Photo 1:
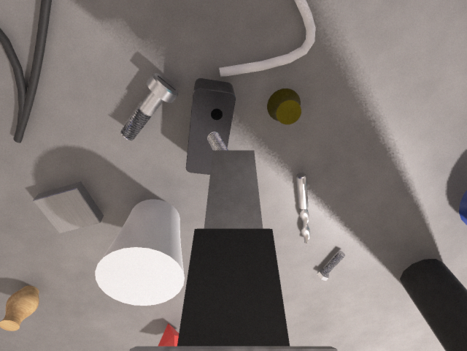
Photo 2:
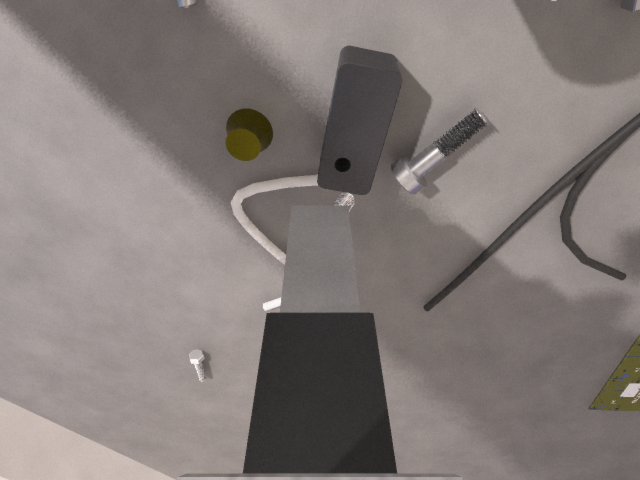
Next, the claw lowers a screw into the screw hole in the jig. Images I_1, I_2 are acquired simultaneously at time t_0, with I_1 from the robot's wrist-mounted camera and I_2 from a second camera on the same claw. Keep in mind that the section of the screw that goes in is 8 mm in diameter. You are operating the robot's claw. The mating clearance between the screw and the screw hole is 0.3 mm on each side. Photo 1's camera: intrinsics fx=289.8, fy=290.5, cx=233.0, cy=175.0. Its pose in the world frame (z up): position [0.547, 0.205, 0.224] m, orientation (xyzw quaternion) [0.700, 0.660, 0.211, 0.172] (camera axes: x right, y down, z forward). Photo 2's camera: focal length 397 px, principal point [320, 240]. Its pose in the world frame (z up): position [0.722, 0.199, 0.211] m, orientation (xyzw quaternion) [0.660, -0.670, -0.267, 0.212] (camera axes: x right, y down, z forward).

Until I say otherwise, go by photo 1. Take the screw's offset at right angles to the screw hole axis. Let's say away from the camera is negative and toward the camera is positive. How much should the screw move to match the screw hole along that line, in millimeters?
+1.7 mm
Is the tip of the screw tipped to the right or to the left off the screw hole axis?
Left
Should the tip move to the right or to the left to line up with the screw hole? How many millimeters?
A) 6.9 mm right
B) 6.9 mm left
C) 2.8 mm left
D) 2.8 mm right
D
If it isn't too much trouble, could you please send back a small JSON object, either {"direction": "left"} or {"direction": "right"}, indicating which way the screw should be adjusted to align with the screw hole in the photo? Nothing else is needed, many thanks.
{"direction": "right"}
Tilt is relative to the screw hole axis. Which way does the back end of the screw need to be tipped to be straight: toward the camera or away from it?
The back end needs to be tipped toward the camera.
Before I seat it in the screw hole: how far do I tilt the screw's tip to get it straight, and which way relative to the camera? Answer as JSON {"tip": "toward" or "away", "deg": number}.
{"tip": "away", "deg": 9.2}
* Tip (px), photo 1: [213, 137]
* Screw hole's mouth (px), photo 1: [216, 114]
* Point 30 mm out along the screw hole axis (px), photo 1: [217, 130]
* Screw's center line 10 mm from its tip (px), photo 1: [218, 145]
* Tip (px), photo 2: [346, 200]
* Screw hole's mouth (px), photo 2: [342, 165]
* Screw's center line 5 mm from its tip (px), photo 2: [343, 204]
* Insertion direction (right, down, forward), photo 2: [0.07, -0.64, 0.77]
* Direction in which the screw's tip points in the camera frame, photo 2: [0.34, -0.47, 0.81]
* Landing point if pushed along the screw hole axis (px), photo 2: [348, 162]
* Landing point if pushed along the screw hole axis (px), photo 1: [212, 116]
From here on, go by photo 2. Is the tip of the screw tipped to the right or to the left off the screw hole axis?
Right
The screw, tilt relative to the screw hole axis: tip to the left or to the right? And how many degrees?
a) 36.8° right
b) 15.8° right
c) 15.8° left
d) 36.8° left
b
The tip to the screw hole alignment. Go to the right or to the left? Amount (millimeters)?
2.8 mm left
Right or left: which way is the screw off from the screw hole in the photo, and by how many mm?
Right, 2.8 mm
